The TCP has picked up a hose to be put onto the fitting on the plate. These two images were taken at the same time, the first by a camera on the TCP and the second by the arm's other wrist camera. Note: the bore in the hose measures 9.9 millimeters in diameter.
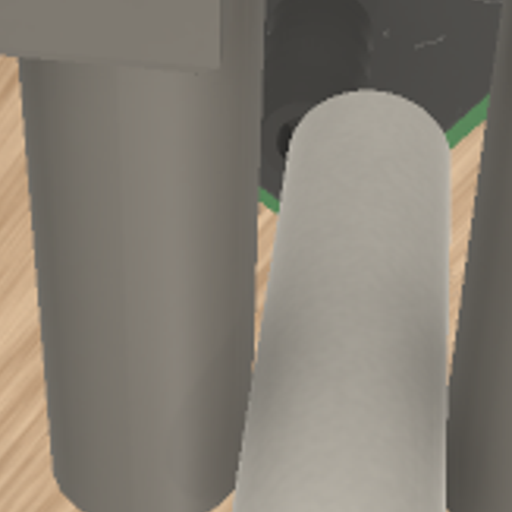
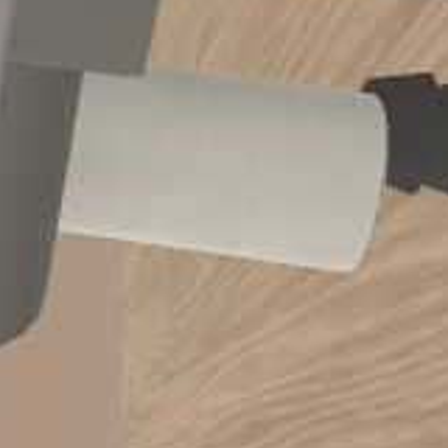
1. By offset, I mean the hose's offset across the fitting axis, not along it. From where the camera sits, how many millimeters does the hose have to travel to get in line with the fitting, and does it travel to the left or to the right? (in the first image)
5 mm, to the left
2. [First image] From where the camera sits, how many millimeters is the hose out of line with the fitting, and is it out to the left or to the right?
5 mm, to the right
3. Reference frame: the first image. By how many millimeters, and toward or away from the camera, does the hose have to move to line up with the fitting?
1 mm toward the camera.
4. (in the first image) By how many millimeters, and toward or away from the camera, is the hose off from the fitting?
1 mm away from the camera.
